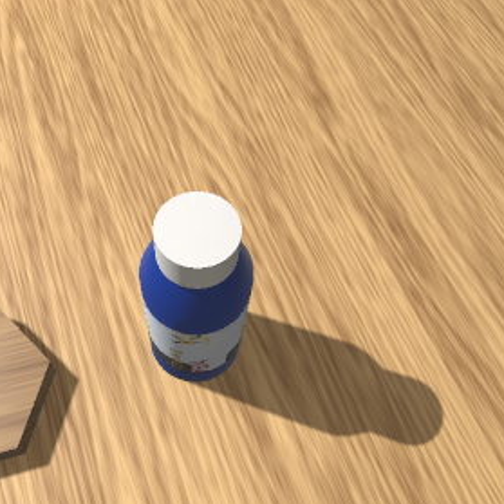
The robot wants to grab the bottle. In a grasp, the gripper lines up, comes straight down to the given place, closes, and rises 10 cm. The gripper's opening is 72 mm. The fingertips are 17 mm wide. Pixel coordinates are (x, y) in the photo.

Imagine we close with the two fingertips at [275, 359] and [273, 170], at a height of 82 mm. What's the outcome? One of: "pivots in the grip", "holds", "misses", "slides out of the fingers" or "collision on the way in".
misses
